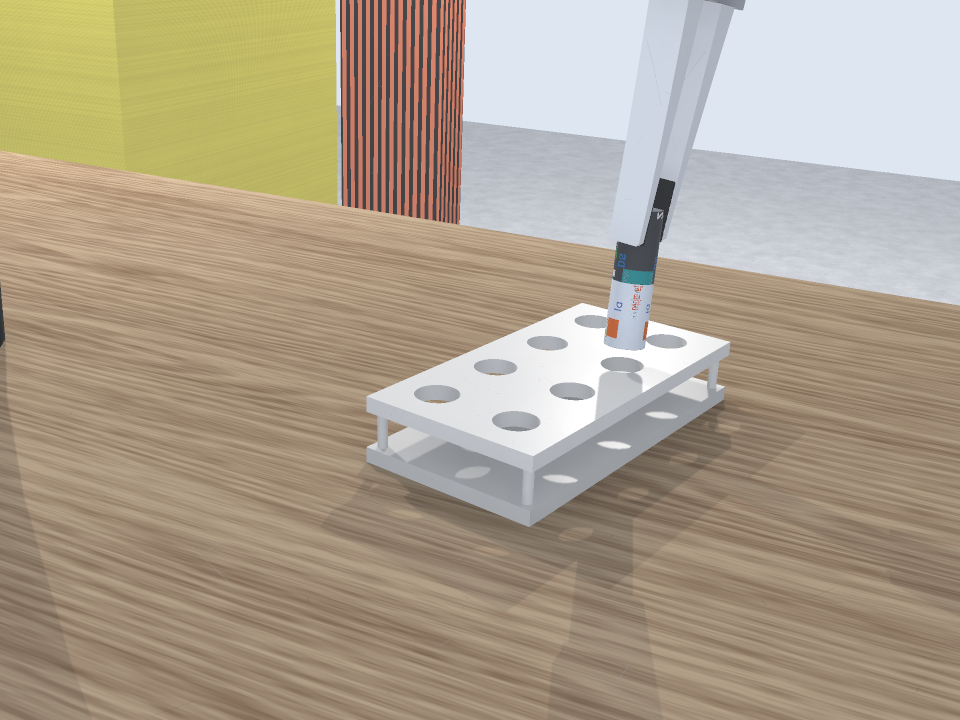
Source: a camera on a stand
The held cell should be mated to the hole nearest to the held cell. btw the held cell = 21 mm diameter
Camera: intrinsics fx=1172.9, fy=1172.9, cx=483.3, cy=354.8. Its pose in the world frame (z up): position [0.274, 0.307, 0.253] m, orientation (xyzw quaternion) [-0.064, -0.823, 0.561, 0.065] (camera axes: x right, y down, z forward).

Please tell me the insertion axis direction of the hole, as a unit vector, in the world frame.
[0.00, 0.00, -1.00]

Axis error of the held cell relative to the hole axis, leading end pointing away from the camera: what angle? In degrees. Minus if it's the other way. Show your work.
If it were straight, the held cell would be seen about 70° from end-on
It's seen about 77° from end-on
Its rear end leans 77 - 70 = 7° away from the camera, so its leading end points toward the camera
=> -7

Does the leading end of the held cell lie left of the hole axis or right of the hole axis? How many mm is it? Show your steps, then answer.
Leading end at (624, 345), hole at (622, 364)
Gap along the axis ≈ 10.6 mm
Pushed straight in, it lands at (622, 364)
Its miss has a component of 0.3 px right
Scale that way ≈ 1.97 px/mm
Offset = 0.3 / 1.97 = 0.2 mm
=> Right, 0.2 mm

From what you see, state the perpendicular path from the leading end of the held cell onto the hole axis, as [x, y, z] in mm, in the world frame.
[0.1, -0.1, 0.0]

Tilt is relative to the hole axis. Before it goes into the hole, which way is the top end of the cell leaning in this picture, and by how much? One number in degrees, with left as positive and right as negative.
-3°

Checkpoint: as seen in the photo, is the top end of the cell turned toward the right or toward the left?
right
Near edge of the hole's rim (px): (621, 372)
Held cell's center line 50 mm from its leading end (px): (637, 248)
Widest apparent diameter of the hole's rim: 43 px
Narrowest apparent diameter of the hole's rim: 16 px
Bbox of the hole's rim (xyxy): [600, 356, 643, 372]
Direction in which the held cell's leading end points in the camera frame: [-0.10, 0.97, 0.24]
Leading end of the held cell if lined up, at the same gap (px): (623, 345)
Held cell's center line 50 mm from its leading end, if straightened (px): (632, 250)
